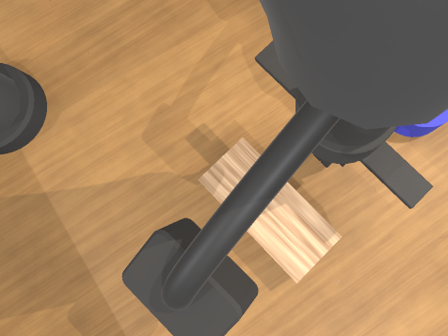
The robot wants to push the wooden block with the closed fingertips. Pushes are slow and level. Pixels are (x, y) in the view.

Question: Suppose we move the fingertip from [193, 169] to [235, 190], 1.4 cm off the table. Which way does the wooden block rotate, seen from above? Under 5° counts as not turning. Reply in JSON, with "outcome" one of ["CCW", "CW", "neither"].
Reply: {"outcome": "neither"}
